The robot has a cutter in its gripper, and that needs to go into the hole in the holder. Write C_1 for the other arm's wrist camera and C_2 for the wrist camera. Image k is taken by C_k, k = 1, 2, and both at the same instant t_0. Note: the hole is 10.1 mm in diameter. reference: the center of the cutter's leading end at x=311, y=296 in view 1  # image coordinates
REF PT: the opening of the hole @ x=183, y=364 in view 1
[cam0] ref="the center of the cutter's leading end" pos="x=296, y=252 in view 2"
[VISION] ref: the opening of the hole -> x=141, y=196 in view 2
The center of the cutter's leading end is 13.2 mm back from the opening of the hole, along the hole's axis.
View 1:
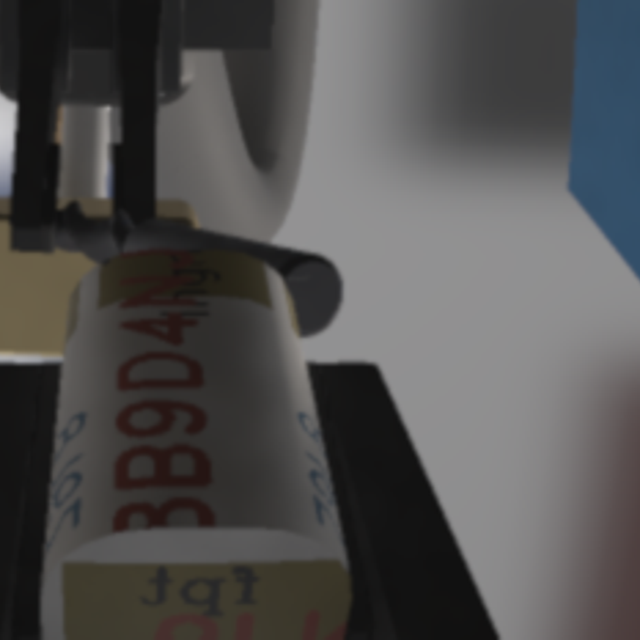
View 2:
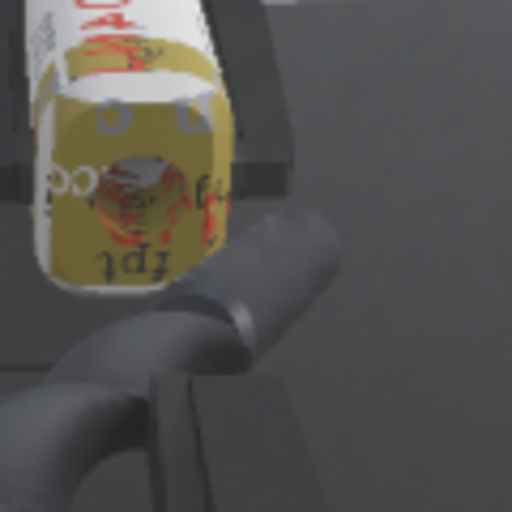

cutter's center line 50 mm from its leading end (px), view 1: x=140, y=247
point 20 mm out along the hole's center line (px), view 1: x=176, y=257
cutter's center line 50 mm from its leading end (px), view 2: x=176, y=354
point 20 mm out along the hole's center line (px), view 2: x=160, y=303
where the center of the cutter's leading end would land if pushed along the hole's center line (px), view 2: x=275, y=185
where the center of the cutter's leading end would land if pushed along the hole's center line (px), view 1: x=328, y=370
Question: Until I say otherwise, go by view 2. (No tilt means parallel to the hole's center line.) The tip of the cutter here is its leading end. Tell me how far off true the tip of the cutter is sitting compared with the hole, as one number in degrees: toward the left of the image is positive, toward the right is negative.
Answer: -14°
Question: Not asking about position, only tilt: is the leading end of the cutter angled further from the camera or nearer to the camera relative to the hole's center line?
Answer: further
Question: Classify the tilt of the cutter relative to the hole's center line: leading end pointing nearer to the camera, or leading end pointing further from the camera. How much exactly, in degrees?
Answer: further, 28 degrees
